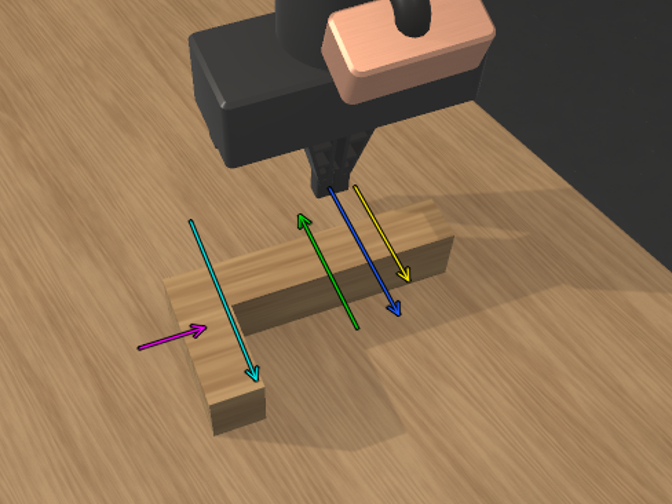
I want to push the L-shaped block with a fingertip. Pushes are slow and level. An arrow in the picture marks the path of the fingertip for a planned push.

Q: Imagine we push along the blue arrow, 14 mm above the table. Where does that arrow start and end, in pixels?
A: From (329, 188) to (398, 314)

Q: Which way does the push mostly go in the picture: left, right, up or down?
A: down

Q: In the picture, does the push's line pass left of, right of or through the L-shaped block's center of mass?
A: Right of it

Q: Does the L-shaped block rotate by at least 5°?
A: Yes.
